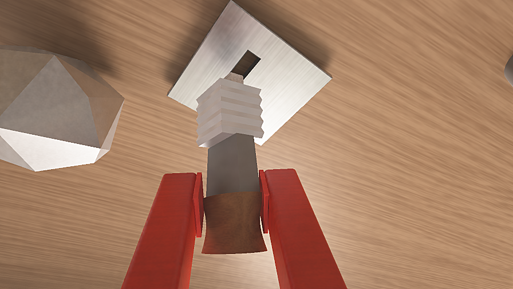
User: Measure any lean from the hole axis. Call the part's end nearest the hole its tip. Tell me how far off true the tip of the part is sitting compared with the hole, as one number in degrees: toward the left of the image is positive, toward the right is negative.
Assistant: 3°
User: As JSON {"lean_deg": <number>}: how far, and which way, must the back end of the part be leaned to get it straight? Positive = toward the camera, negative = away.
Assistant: {"lean_deg": 29}
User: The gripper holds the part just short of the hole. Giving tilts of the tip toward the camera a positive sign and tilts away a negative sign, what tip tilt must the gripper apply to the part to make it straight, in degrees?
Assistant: -29°
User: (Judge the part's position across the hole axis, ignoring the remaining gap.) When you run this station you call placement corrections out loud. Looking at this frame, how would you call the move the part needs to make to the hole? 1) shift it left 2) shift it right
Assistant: 2
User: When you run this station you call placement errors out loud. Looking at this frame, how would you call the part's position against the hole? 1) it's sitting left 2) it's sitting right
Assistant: 1
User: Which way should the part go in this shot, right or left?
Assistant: It should go right.
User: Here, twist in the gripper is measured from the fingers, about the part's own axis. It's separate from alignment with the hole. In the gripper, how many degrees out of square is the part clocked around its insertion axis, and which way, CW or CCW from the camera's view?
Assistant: 31° CW
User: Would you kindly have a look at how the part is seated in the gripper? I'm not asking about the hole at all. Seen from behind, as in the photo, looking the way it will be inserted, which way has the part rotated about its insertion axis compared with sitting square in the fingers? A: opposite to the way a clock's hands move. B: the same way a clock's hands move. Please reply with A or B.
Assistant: B
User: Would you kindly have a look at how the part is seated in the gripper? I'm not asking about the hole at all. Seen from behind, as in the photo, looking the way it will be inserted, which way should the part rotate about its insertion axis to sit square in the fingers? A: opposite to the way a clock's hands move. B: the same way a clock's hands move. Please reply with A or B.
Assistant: A
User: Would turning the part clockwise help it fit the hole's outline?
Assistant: Yes.
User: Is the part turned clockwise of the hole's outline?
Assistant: No.
